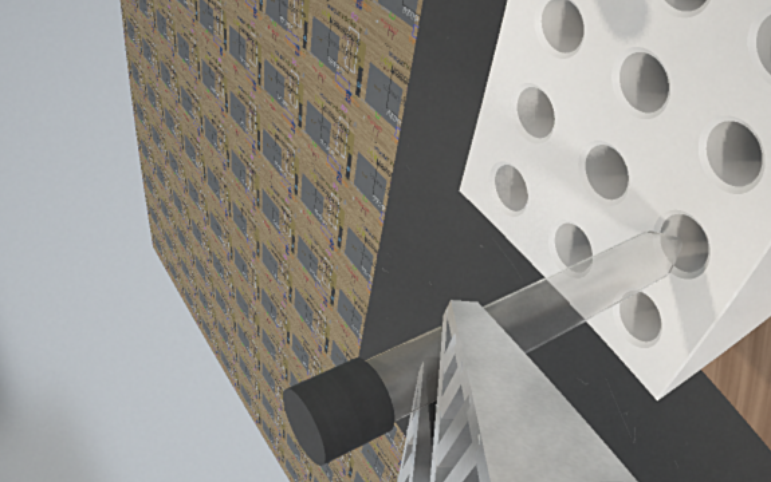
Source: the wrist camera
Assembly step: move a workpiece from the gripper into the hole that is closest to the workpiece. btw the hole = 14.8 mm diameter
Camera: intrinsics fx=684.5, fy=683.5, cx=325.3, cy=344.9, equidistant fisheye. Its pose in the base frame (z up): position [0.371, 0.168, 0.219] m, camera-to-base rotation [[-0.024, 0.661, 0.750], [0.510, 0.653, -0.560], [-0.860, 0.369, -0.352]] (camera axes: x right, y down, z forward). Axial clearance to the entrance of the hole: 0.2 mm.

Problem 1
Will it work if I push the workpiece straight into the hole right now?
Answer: Yes. It's lined up and straight, so slide it straight in.

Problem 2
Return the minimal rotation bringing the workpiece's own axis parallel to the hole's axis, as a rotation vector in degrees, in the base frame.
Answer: [0, 0, 0]

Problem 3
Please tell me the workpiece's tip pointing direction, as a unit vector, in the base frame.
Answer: [0.00, 0.00, -1.00]

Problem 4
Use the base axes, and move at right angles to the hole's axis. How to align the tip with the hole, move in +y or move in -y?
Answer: +y
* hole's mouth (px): [680, 244]
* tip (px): [677, 242]
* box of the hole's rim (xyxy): [657, 215, 705, 273]
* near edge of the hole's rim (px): [701, 234]
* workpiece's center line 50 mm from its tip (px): [537, 313]
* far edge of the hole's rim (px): [661, 254]
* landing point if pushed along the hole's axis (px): [678, 242]
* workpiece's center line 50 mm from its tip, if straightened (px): [537, 312]
